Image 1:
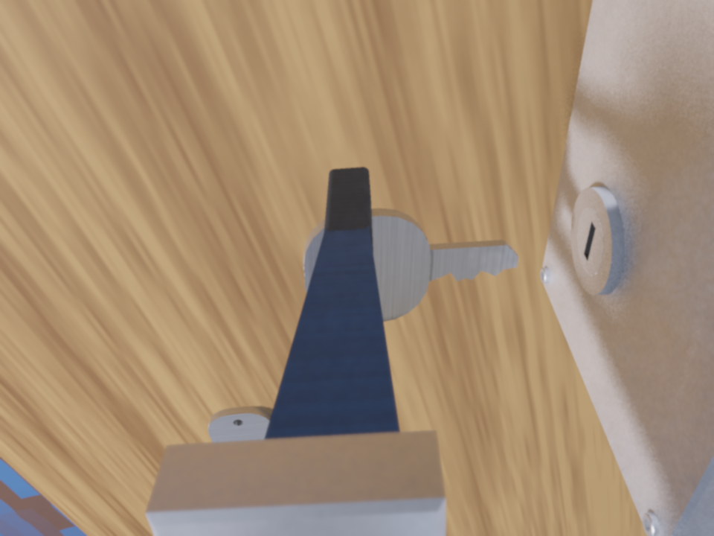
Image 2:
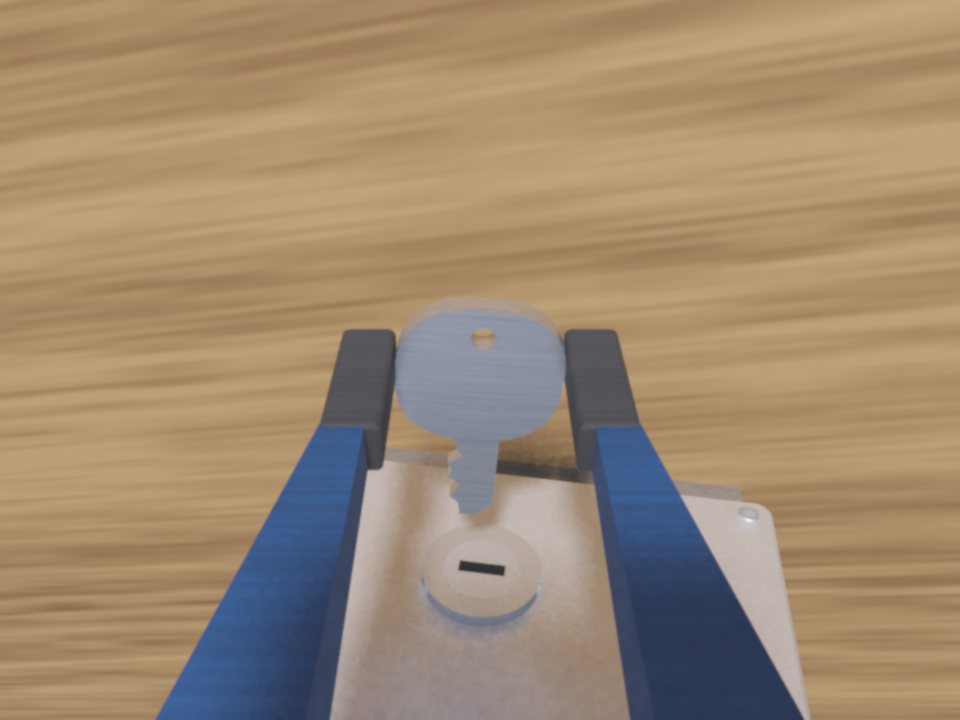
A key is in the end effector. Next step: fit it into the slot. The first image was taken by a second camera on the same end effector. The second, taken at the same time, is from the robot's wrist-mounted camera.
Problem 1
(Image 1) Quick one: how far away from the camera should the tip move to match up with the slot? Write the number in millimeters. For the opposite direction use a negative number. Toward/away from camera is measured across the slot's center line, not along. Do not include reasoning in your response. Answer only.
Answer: -1.9
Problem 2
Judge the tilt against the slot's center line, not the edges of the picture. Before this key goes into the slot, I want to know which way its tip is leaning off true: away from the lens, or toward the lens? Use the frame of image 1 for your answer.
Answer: Away from the lens
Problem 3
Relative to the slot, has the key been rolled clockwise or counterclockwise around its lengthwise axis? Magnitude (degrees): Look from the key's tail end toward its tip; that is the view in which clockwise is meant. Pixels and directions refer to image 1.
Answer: Counterclockwise, 7 degrees
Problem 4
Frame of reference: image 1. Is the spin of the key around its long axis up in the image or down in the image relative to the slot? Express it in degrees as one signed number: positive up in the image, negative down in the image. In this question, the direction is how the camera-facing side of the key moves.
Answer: 7
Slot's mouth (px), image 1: (589, 241)
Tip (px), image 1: (516, 259)
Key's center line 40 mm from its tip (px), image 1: (334, 270)
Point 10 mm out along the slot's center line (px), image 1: (544, 244)
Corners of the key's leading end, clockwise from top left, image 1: (515, 251), (518, 256), (517, 267), (513, 261)
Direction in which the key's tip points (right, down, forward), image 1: [0.99, -0.06, 0.09]
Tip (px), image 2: (466, 509)
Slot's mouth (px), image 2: (481, 568)
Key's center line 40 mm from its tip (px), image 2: (483, 338)
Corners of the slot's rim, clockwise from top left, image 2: (459, 560), (505, 565), (504, 576), (457, 570)
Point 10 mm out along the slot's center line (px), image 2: (483, 532)
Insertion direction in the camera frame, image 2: [-0.03, 0.81, 0.58]
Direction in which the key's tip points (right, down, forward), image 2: [-0.07, 0.78, 0.63]
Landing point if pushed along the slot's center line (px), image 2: (464, 567)
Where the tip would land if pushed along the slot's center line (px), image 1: (587, 254)
